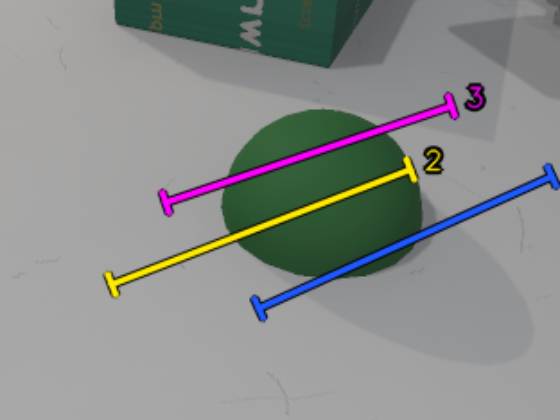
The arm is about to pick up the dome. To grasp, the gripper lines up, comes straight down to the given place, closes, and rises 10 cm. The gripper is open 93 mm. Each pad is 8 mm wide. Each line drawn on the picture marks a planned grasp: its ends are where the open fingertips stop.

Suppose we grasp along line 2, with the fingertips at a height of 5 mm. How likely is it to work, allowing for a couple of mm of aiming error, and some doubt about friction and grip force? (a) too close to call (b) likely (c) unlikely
b
